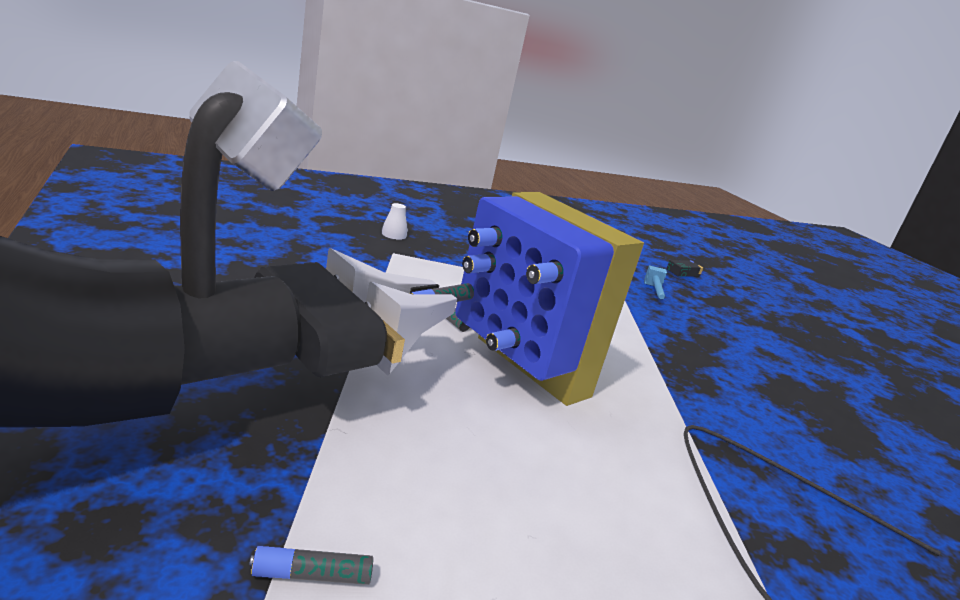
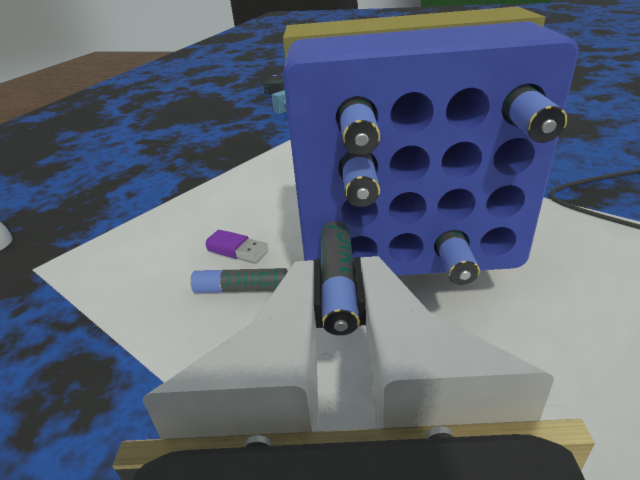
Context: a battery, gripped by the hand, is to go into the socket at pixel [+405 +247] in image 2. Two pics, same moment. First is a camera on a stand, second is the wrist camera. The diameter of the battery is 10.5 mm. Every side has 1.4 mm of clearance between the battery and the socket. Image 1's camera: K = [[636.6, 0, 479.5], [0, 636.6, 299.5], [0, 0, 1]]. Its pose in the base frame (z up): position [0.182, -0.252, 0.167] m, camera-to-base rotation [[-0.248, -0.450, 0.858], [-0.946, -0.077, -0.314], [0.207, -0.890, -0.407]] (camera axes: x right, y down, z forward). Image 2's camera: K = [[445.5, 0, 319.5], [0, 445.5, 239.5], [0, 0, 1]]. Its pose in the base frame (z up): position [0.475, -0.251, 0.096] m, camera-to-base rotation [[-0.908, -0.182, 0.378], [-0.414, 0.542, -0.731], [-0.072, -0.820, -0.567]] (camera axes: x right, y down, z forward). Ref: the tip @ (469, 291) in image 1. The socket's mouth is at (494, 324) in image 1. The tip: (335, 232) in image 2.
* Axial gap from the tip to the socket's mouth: 2.2 mm
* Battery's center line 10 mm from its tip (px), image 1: (456, 293)
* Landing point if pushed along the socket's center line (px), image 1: (471, 290)
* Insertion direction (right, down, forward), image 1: [0.75, -0.12, 0.65]
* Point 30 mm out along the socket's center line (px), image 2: (421, 302)
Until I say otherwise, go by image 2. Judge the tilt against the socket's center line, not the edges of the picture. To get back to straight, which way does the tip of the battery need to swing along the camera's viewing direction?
Away from the camera
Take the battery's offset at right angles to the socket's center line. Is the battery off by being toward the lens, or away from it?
Toward the lens, 13.8 mm.
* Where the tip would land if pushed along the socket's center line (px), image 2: (334, 229)
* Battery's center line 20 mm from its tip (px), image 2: (337, 268)
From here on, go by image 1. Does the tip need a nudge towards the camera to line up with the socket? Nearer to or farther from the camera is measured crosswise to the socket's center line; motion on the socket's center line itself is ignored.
Yes
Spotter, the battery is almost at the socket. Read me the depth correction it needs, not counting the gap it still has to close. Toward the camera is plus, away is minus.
+16.1 mm
